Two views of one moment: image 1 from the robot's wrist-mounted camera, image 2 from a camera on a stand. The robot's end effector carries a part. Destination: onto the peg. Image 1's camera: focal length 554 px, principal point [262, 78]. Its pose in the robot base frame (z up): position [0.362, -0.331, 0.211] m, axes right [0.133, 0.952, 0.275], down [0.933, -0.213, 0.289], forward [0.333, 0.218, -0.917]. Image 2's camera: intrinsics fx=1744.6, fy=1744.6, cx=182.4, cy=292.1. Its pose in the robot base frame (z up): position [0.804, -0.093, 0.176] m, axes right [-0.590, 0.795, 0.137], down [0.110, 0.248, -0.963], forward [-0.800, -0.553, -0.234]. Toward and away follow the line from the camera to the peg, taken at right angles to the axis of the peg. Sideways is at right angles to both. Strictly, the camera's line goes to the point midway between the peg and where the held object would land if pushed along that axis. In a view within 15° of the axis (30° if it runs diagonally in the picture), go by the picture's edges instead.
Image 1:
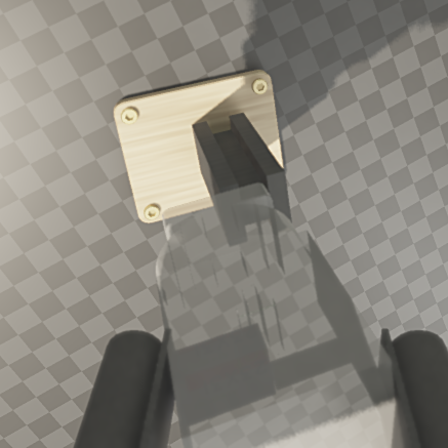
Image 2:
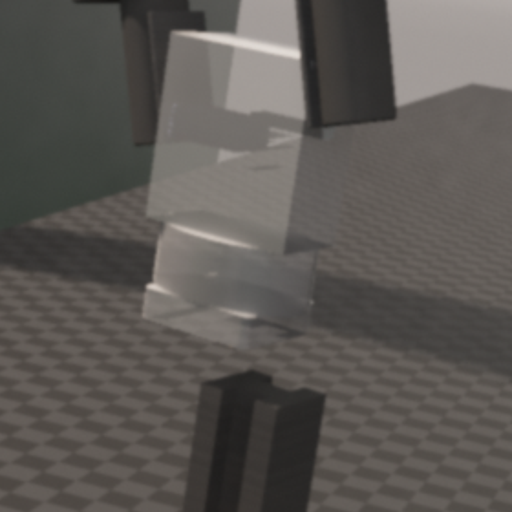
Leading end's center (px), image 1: [222, 239]
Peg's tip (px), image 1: [257, 209]
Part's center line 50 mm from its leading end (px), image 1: [270, 368]
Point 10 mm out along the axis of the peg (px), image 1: [265, 225]
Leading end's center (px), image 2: [226, 326]
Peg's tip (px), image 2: [264, 388]
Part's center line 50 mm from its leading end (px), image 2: [256, 123]
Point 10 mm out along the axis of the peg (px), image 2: [270, 348]
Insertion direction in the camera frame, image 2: [-0.14, 0.96, 0.23]
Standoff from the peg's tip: 12 mm
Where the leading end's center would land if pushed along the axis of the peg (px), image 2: [219, 372]
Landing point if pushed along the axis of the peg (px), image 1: [214, 218]
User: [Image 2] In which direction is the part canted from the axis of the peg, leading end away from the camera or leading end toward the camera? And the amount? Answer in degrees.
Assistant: 0°
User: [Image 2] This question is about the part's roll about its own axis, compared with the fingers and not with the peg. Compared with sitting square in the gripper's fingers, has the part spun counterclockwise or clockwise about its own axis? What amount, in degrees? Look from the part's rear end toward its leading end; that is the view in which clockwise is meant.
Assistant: Counterclockwise, 9°
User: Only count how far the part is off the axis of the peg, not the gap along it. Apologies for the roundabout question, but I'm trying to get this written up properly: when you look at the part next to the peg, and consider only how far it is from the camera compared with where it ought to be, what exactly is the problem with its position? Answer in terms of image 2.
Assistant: It's too far from the camera
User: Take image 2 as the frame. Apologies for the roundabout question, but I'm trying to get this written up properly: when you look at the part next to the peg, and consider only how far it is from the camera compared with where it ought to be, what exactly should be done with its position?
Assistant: Move it closer to the camera
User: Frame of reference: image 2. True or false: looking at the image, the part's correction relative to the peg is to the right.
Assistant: True
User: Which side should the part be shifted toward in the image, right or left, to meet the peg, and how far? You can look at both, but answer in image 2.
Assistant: Right, 11 mm
